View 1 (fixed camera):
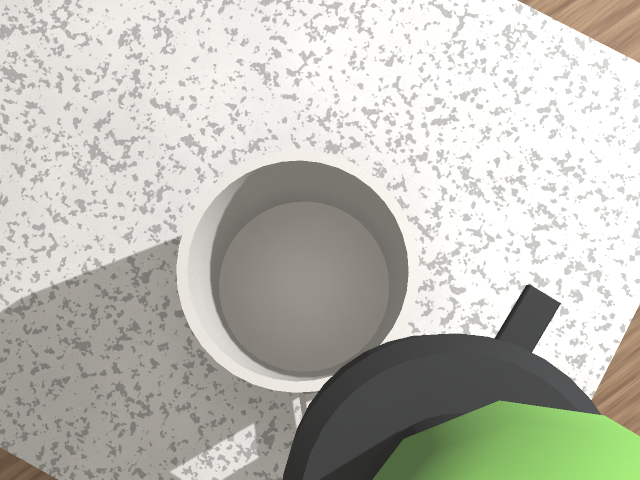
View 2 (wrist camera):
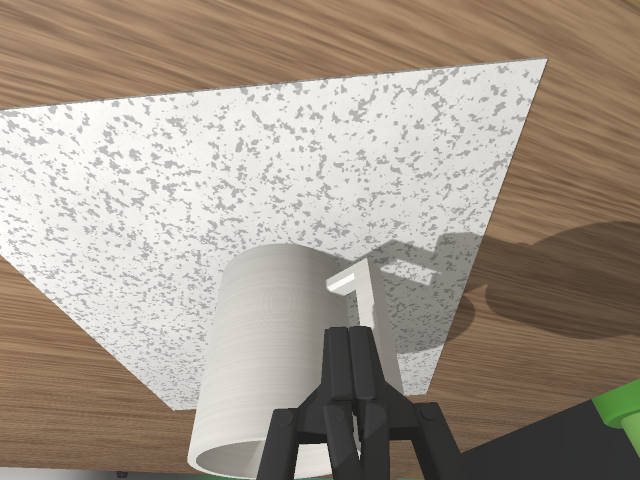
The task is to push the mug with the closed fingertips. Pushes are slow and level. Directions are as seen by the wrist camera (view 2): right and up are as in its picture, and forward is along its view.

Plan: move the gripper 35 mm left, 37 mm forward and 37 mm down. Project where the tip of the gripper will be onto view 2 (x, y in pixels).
(267, 393)

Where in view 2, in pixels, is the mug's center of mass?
(289, 343)

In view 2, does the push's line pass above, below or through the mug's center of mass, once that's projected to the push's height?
Above it

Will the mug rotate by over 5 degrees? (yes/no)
yes
